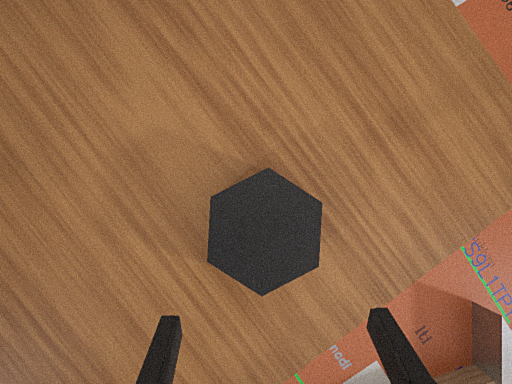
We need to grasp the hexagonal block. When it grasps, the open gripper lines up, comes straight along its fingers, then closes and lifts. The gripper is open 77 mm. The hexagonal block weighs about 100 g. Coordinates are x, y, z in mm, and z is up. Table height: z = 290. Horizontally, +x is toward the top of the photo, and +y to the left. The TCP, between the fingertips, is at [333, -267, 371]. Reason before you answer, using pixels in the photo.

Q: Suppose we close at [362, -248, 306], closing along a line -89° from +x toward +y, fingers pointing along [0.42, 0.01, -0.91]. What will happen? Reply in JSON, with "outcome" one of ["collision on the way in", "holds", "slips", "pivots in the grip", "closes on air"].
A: Open fingertips: [173, 231] and [296, 227]
Their height above the table: 16 mm
Way in: a finger hits the hexagonal block at [306, 253].
Answer: {"outcome": "collision on the way in"}
